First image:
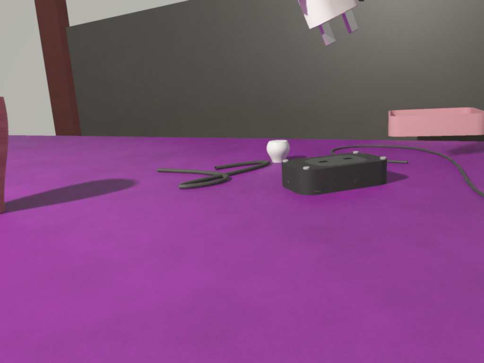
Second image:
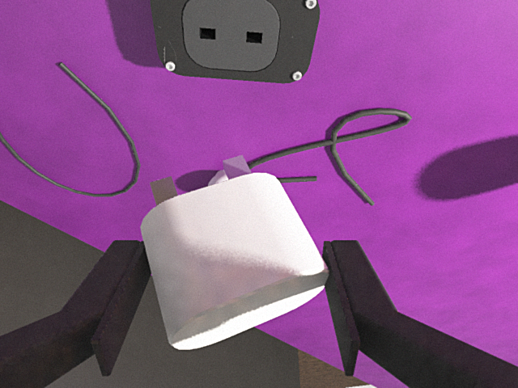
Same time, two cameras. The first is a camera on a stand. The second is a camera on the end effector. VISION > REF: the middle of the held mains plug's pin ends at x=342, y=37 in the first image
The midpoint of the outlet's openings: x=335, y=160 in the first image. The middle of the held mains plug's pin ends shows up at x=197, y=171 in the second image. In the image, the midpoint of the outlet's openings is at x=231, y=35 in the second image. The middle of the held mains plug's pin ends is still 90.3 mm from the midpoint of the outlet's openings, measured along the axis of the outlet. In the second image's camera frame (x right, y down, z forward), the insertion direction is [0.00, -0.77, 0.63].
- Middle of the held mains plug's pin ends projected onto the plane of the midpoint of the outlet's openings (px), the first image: x=343, y=159
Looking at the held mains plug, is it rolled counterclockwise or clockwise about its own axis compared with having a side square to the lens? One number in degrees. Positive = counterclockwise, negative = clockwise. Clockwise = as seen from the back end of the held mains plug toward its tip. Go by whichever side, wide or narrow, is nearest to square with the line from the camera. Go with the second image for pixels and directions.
-6.6
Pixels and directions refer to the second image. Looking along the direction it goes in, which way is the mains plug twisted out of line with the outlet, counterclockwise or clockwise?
It's twisted 4.8° counterclockwise out of line.
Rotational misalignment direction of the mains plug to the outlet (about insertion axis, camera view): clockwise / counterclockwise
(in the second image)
counterclockwise
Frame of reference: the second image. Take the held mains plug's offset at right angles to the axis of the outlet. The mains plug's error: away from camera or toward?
Toward the camera.
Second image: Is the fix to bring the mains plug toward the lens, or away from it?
Away from the lens, 1.7 mm.
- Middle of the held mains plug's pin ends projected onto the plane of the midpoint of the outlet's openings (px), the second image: x=219, y=29
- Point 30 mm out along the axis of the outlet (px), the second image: x=227, y=70
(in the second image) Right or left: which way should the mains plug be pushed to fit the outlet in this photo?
It should be pushed to the right.
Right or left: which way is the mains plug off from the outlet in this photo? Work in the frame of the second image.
It's off to the left.
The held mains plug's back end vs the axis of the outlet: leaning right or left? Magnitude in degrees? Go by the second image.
Right, 23.0°
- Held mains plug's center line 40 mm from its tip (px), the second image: x=246, y=291
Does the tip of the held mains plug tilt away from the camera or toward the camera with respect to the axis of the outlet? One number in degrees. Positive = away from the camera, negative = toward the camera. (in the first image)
10.7
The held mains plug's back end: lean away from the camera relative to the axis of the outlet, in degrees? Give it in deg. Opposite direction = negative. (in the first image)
-10.7
